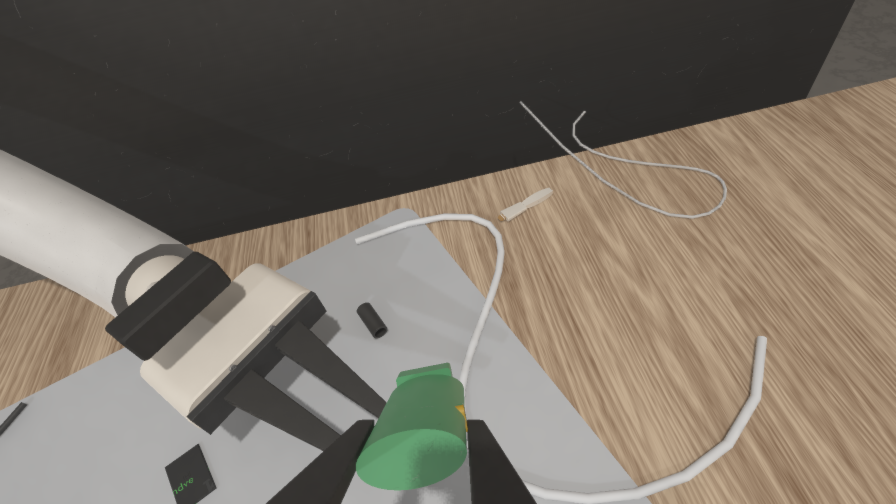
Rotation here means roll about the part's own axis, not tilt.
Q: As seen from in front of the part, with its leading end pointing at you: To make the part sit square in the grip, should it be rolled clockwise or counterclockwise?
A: counterclockwise
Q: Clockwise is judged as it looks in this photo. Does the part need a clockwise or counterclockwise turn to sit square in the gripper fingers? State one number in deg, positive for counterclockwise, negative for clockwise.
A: -11
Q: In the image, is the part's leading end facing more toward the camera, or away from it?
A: away
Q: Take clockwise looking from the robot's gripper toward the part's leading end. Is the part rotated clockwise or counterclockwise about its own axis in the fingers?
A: counterclockwise
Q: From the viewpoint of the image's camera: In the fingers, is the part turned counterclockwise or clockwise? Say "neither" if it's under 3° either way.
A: counterclockwise
